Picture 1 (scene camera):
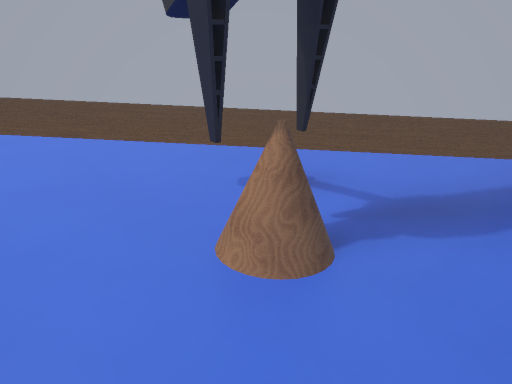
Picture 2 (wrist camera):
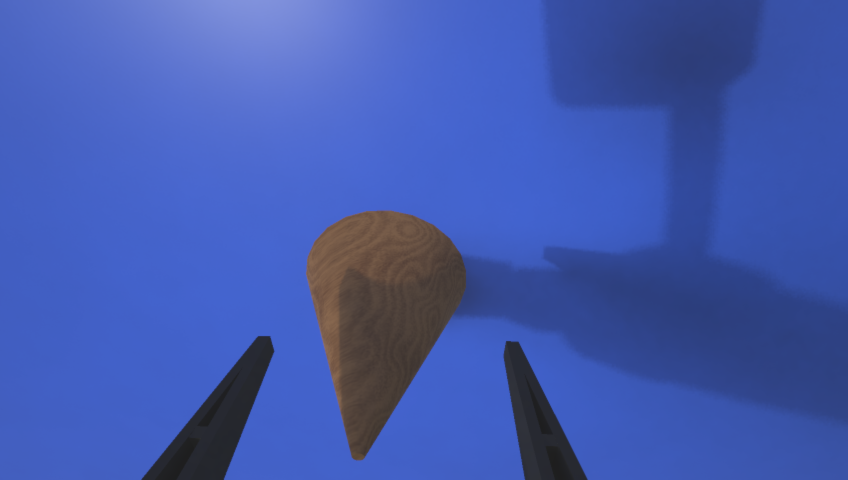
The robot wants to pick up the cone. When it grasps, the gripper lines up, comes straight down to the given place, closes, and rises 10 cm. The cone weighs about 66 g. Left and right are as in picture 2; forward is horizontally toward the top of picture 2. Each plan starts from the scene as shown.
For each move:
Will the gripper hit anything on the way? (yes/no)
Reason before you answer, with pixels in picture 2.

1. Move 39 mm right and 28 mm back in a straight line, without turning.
Path of the gripper's tip: (388, 346) to (519, 411)
Height above the table: 63 mm to 63 mm
After 29 mm, a finger hits the cone at (365, 391).
Answer: yes

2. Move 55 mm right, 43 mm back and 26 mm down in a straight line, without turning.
Path of the gripper's tip: (388, 346) to (541, 374)
Height above the table: 63 mm to 37 mm
After 25 mm, a finger hits the cone at (351, 362).
Answer: yes

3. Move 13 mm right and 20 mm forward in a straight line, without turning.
Path of the gripper's tip: (388, 346) to (436, 290)
Height above the table: 63 mm to 63 mm
Nothing is in the way.
Answer: no

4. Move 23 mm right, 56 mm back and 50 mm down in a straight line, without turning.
Path of the gripper's tip: (388, 346) to (454, 348)
Height above the table: 63 mm to 13 mm
After 28 mm, a finger hits the cone at (328, 351).
Answer: yes
